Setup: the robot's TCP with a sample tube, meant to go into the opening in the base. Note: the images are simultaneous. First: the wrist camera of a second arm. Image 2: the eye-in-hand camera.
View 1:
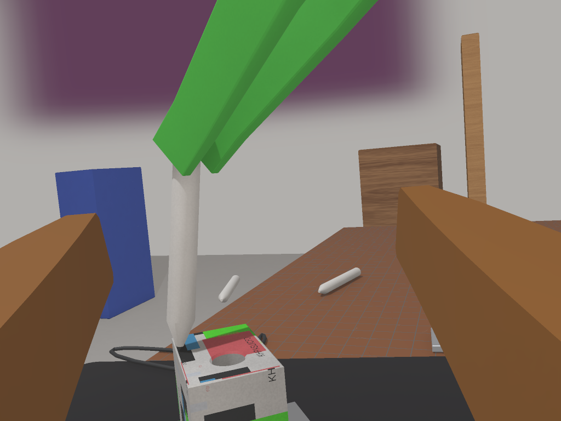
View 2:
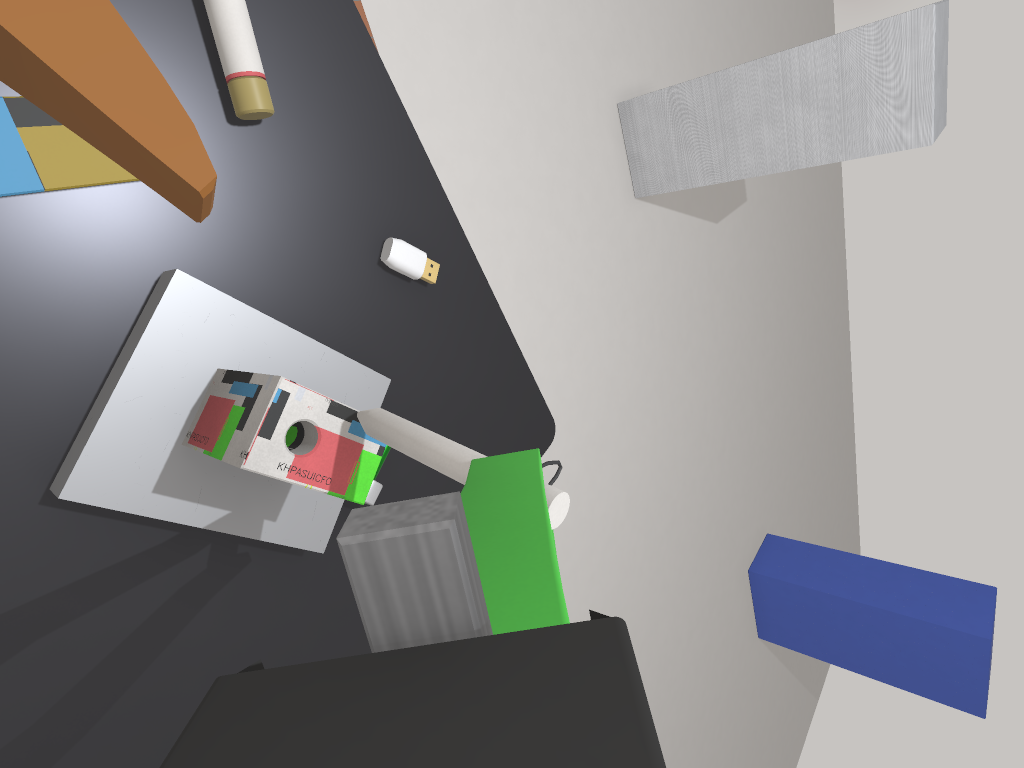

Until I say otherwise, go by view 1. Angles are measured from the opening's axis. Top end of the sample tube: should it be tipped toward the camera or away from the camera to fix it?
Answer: toward
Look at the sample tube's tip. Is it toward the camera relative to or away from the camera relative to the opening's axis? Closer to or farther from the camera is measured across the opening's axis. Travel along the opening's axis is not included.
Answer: away
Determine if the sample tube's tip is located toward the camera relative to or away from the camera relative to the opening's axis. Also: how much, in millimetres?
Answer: away, 14.9 mm
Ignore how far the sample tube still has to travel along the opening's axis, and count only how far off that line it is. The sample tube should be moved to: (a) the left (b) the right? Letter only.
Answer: b
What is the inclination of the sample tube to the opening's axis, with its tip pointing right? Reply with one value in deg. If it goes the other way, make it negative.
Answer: -8
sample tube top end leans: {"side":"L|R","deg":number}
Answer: {"side":"R","deg":8}
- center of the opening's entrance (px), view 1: (228, 358)
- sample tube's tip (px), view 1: (179, 346)
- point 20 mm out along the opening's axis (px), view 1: (223, 306)
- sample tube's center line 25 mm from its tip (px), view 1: (182, 282)
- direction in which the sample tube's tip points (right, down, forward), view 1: [-0.02, 1.00, -0.09]
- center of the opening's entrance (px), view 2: (303, 438)
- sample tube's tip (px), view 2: (359, 414)
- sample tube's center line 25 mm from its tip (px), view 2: (401, 434)
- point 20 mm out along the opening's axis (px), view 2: (332, 445)
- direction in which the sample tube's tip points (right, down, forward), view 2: [-0.76, -0.25, 0.60]
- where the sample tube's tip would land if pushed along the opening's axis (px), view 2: (357, 414)
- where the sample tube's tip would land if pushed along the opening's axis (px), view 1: (180, 351)
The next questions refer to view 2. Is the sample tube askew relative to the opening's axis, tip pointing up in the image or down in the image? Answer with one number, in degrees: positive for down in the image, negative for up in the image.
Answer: -10
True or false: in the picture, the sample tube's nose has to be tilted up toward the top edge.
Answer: False
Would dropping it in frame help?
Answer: Yes
